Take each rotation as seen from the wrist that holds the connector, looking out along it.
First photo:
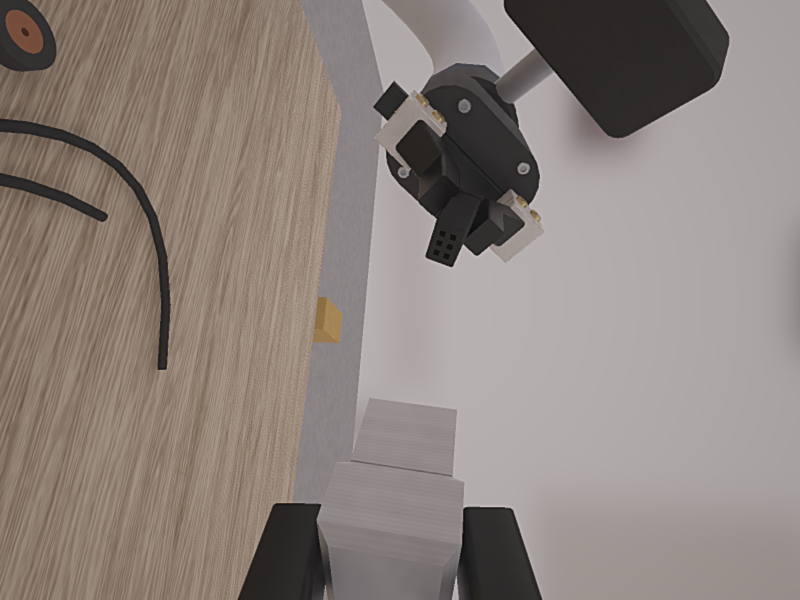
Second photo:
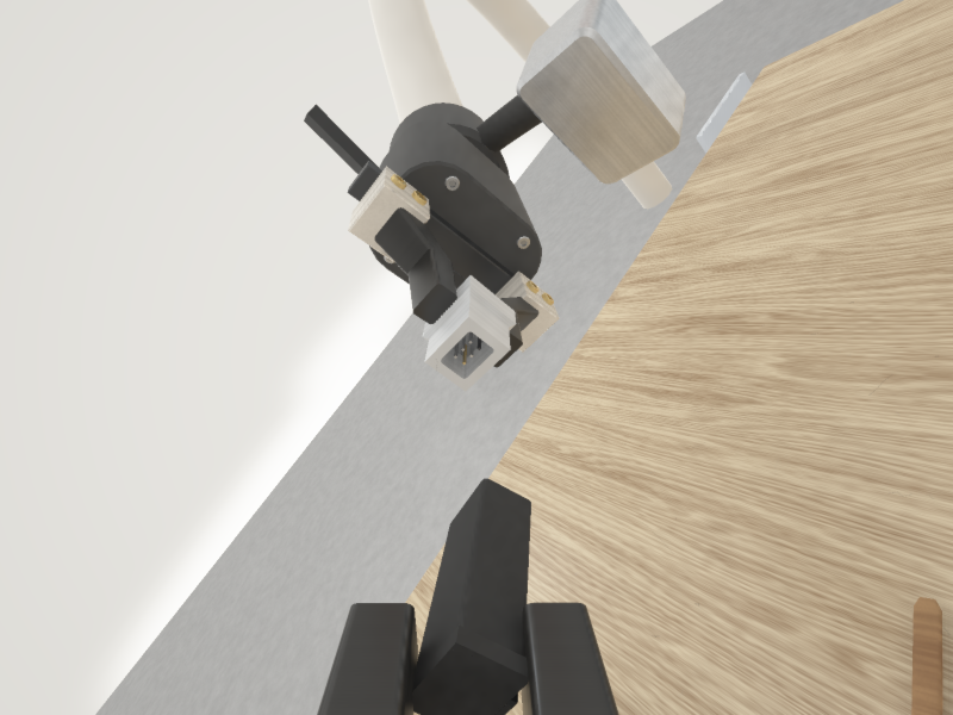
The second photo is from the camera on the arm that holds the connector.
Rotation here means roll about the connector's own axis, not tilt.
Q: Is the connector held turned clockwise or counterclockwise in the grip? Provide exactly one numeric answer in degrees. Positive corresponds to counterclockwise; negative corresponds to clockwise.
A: -28.3
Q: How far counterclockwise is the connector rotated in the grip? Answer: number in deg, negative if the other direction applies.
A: -28.3
